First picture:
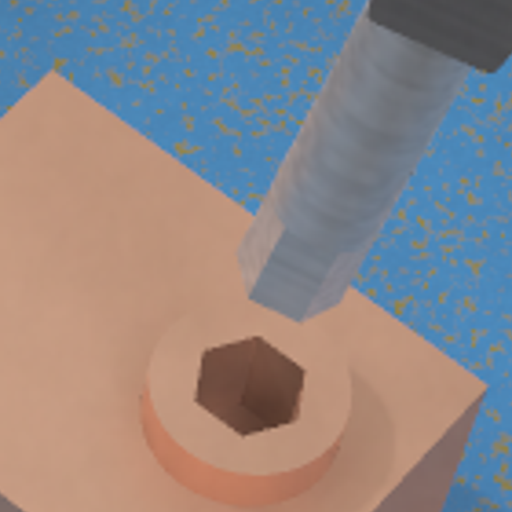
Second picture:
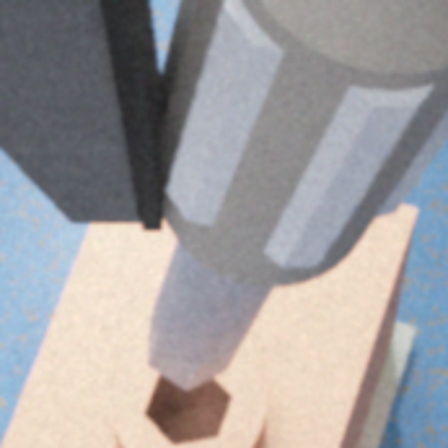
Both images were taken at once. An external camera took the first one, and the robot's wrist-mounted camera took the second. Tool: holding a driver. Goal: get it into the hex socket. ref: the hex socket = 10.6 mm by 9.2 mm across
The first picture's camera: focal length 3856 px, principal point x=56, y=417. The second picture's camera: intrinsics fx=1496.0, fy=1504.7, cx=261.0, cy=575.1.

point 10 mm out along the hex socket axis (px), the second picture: x=184, y=368
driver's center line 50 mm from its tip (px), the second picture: x=282, y=142

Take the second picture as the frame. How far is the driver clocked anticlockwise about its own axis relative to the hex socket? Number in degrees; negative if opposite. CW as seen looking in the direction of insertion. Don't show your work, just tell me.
18

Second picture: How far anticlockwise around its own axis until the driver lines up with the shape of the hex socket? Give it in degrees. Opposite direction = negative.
-18
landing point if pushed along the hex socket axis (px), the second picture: x=193, y=409
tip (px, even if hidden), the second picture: x=186, y=347
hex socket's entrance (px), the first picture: x=250, y=385

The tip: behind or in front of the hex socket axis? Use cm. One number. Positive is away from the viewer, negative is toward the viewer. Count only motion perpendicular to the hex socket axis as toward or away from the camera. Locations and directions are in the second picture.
-0.1
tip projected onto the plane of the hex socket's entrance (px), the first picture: x=258, y=382

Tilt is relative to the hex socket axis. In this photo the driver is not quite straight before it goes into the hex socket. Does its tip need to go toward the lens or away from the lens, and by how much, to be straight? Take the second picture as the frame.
Toward the lens, 9°

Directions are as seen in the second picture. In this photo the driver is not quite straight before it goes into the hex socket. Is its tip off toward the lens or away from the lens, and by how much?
Away from the lens, 9°
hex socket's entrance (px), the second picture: x=188, y=405
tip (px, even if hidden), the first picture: x=285, y=282
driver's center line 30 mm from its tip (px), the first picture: x=414, y=44
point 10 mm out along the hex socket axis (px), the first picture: x=266, y=325

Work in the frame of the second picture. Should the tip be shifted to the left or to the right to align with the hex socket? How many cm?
left, 0.1 cm
